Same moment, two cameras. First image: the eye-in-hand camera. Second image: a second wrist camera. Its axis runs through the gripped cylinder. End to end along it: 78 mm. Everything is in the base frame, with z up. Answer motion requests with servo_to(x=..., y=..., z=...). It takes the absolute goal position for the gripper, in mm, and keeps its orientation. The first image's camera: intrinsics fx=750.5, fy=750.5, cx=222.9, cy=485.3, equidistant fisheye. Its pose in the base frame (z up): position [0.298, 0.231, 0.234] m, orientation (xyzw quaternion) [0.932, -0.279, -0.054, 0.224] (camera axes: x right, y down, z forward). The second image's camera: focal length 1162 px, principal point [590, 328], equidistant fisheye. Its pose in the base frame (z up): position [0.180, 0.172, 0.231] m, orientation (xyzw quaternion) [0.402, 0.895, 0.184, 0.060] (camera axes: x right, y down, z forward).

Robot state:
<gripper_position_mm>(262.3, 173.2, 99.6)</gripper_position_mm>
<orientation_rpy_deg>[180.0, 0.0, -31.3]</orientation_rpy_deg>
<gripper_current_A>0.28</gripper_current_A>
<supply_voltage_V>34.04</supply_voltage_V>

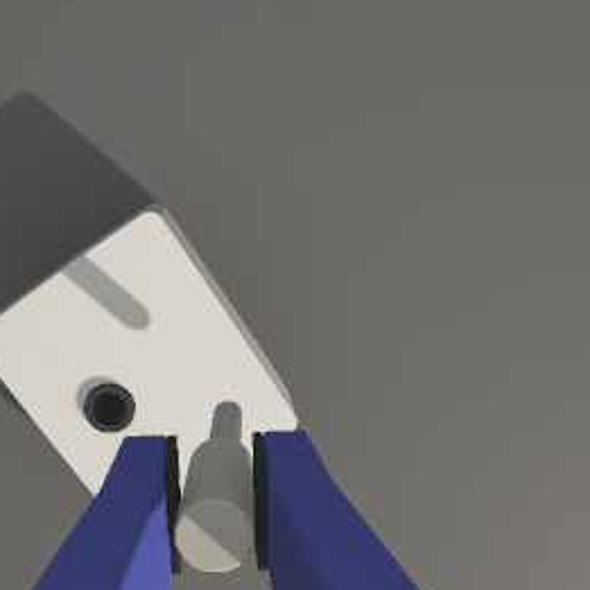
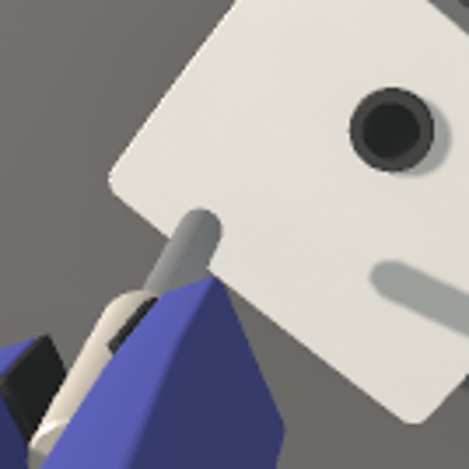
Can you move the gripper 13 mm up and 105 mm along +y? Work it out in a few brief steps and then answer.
Now at (262.3, 173.2, 99.6)
Move by (0.0, 105.0, 13.0)
x: 262.3 + 0.0 = 262.3
y: 173.2 + 105.0 = 278.2
z: 99.6 + 13.0 = 112.6
So: servo_to(x=262.3, y=278.2, z=112.6)
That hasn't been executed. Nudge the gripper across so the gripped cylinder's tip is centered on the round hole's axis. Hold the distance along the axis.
servo_to(x=231.2, y=188.7, z=99.6)
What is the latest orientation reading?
[180.0, 0.0, -31.3]
